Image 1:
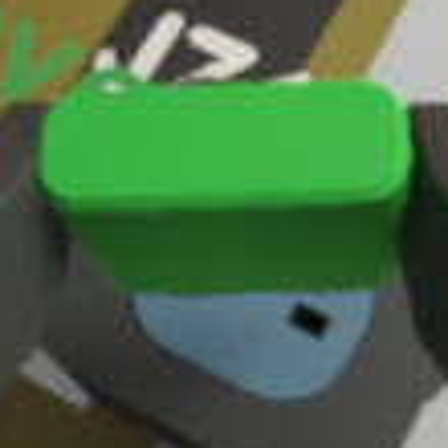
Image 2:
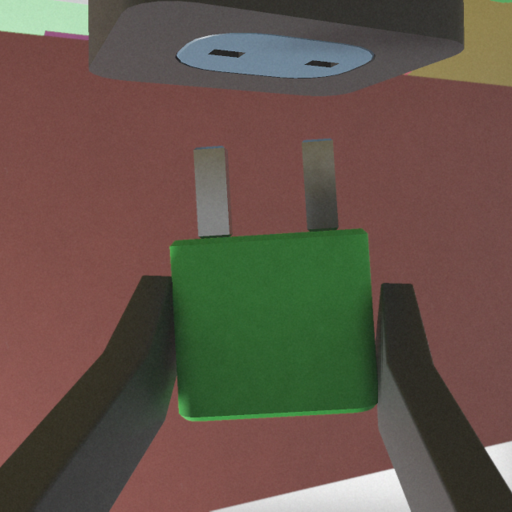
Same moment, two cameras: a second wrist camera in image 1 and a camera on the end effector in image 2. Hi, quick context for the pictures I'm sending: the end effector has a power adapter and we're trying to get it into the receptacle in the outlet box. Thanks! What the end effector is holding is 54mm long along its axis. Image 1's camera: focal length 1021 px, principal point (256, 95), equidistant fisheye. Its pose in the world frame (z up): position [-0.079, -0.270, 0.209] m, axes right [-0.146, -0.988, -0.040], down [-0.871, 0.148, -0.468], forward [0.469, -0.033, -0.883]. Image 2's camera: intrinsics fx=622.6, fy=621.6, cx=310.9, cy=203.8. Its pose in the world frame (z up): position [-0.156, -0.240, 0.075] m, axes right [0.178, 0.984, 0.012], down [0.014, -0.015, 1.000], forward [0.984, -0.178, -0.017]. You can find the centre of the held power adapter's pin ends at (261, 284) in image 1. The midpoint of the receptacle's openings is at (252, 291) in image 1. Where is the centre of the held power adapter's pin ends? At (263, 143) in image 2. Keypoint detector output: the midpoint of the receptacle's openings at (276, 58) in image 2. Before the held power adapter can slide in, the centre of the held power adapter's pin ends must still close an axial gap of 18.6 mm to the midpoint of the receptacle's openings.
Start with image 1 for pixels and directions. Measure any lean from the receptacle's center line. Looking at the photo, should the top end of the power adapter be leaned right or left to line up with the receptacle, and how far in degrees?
Right, 3°

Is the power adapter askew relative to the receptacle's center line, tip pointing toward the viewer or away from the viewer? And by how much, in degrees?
away, 1 degree

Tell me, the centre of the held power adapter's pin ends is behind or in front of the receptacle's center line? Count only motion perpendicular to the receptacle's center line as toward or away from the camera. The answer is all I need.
in front

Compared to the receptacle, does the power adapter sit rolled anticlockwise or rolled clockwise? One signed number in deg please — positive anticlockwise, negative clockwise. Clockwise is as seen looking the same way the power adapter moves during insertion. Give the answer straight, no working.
29

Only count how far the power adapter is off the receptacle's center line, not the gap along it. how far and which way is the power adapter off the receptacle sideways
1.7 mm right

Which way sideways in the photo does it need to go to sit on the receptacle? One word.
left

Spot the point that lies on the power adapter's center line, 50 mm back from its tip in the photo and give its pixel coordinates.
(221, 154)

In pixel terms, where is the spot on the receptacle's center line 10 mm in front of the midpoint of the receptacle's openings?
(249, 273)

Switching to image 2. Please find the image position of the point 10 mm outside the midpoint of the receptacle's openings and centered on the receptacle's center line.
(276, 105)

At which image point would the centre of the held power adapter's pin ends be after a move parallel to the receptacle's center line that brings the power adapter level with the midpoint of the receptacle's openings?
(262, 53)

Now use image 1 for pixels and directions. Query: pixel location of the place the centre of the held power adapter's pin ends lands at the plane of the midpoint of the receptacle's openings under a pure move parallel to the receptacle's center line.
(265, 316)

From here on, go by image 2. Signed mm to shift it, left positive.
-2.8 mm

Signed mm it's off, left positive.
2.8 mm
